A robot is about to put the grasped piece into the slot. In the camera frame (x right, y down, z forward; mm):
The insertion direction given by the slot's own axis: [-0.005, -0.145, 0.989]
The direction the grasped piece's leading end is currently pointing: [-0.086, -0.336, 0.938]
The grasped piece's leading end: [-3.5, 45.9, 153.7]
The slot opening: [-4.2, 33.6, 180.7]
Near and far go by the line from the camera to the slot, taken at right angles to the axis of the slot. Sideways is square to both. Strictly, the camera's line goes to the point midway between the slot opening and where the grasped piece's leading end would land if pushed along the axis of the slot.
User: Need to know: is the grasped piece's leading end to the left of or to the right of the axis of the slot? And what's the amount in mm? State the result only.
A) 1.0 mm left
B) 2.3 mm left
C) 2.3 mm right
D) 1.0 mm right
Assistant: D
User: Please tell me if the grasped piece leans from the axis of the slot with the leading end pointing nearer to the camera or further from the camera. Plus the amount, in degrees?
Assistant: 11° nearer
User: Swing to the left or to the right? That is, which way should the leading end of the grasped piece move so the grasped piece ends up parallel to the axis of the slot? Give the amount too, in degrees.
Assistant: 5° right
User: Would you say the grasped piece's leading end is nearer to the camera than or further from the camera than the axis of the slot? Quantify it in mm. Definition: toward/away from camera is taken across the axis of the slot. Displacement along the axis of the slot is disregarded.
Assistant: 8.2 mm further
